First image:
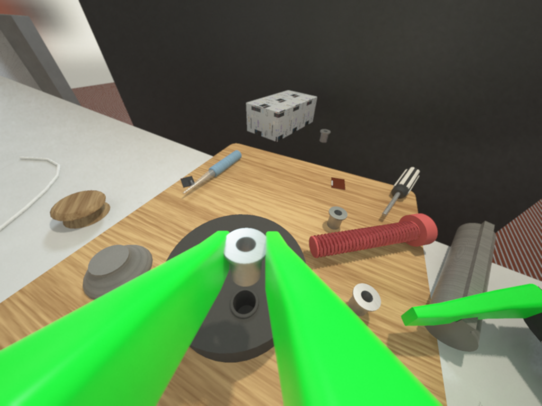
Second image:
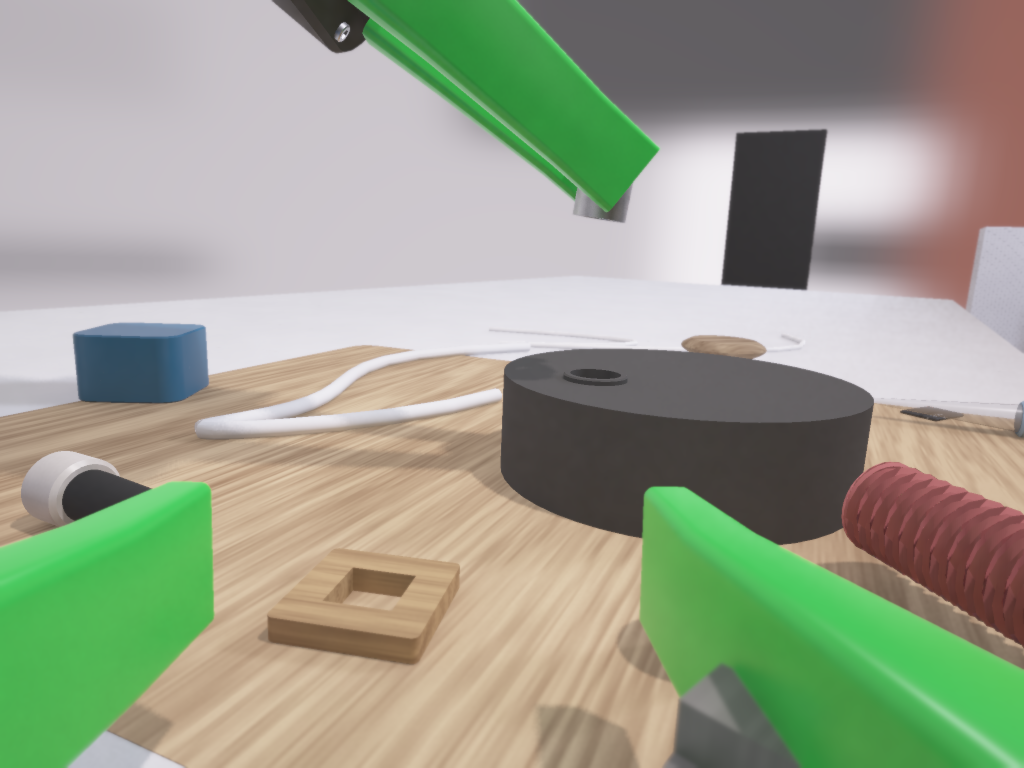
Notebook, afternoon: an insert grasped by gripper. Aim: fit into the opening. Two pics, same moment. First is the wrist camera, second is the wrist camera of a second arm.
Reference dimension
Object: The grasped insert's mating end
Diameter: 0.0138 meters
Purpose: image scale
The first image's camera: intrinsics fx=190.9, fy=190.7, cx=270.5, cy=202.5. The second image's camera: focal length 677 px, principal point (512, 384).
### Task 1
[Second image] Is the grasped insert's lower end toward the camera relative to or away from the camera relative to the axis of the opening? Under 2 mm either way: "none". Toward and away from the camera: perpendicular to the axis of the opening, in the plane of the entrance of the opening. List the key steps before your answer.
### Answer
The second image: lower end at (598, 218), opening at (595, 373)
The first image: lower end at (246, 272), opening at (244, 301)
Let g be the gap along the axis, d the offset away from the second image's camera, and s the offset to the right in the second image
s ≈ -1.8 mm
In the second image it looks 40.1 mm out along the axis: 0.98 g + 0.19 d = 40.1
In the first image it looks 2.4 mm across the axis (right is positive): -0.93 d + 0.37 s = 2.4
Solving: g = 41.6 mm, d = -3.3 mm
Final answer: Toward

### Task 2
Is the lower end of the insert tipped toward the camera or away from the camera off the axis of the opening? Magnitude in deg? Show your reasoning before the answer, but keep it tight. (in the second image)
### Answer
If it were straight, the insert would be seen about 92° from end-on
It's seen about 92° from end-on
Its top leans 92 - 92 = 0°
Final answer: 0°

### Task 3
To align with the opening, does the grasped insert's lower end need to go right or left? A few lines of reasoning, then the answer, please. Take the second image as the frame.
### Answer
Lower end at (598, 218), opening at (595, 373)
Gap along the axis ≈ 41.4 mm
Pushed straight in, it lands at (588, 375)
Its miss has a component of 6.7 px left
Scale that way ≈ 3.68 px/mm
Offset = 6.7 / 3.68 = 1.8 mm
Final answer: Right

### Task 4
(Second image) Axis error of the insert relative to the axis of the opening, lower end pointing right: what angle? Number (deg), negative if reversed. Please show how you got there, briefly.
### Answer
Lower end at (598, 218)
10 mm back along its center line: (606, 178)
If it were straight, that would be at (601, 178)
The difference has a component of 5.1 px right
At about 3.94 px/mm, that's 5.1 / 3.94 = 1.3 mm
Its top leans asin(1.3 / 10) = 7° that way, so its lower end points left
Final answer: -7
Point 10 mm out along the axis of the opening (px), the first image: (243, 295)
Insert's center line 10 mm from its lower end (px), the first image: (246, 258)
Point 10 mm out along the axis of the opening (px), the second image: (597, 337)
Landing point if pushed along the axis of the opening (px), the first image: (249, 305)
